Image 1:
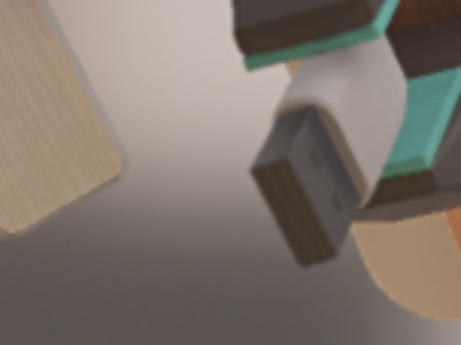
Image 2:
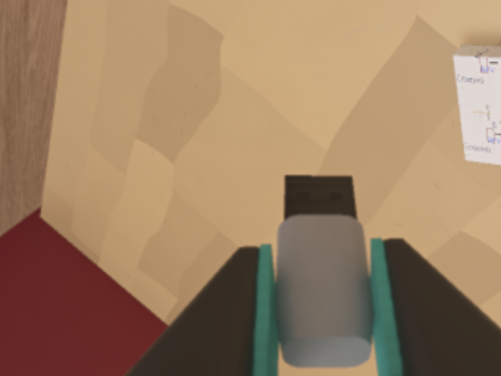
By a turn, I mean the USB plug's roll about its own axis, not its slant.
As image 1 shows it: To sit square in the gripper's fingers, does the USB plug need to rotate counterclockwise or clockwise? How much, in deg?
clockwise, 4.8°
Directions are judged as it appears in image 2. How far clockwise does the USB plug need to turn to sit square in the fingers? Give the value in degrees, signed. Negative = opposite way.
-4.8
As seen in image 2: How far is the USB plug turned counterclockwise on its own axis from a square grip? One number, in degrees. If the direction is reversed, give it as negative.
-4.8
